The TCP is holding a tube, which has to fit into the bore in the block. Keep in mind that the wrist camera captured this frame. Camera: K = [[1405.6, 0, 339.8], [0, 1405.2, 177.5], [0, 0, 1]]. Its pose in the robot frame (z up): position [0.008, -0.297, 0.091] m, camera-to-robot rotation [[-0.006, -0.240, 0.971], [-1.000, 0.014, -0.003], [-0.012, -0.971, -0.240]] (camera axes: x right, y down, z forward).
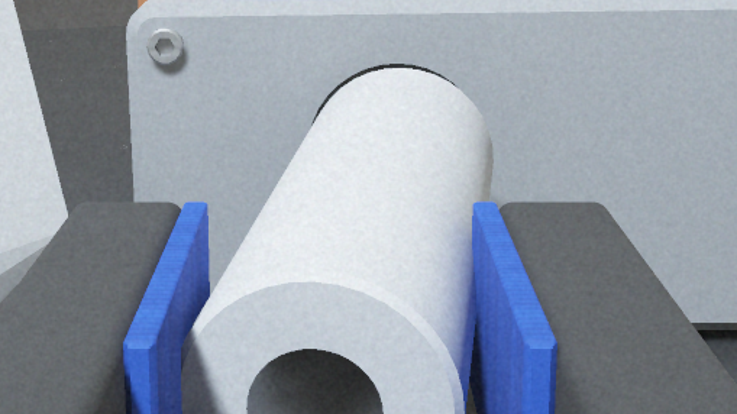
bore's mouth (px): [396, 151]
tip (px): [400, 158]
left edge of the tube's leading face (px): [309, 154]
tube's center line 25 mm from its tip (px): [379, 221]
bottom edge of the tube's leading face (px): [400, 245]
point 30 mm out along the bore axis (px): [407, 209]
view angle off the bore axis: 13°
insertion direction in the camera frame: [-0.01, -0.24, 0.97]
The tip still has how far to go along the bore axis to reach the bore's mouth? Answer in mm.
Hard to tell when looking along the axis: probably 0 to 18 mm. A look from the side would help.
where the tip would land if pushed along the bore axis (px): [396, 138]
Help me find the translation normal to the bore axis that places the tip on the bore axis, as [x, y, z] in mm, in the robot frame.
[0.0, 0.0, -1.9]
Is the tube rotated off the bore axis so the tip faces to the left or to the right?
right
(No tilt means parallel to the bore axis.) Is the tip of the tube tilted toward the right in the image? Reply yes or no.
yes
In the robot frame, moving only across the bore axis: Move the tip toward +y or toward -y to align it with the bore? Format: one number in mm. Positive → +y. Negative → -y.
0.0
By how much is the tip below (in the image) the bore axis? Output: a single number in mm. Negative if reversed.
-1.9
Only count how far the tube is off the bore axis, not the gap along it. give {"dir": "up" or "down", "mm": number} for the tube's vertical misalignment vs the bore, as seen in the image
{"dir": "up", "mm": 1.9}
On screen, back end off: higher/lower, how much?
Lower, 3°
